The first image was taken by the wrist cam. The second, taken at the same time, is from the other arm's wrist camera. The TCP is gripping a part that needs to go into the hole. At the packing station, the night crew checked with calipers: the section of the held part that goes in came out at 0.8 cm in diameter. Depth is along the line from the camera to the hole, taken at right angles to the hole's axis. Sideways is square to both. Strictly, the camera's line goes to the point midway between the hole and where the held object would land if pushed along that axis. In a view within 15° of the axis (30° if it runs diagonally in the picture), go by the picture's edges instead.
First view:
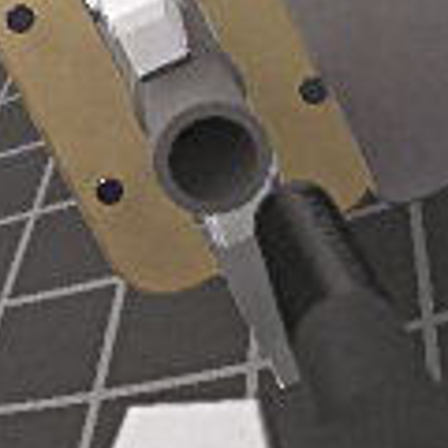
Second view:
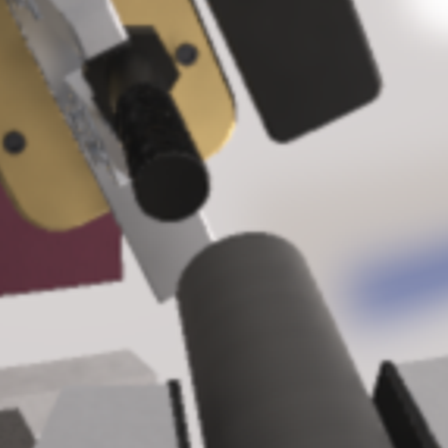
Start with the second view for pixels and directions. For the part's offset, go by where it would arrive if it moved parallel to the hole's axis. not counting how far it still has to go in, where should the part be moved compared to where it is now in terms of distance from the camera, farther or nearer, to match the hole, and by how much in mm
farther, 5.9 mm

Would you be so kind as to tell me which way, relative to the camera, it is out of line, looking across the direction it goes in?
Toward the camera

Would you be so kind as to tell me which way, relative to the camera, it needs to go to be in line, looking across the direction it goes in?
Away from the camera

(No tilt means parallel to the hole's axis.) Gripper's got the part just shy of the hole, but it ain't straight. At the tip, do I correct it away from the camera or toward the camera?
Away

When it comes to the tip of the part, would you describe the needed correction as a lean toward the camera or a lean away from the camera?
Away

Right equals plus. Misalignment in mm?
-3.6 mm

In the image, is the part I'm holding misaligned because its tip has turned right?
Yes

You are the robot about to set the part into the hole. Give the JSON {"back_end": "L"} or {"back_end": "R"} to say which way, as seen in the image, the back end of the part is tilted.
{"back_end": "L"}
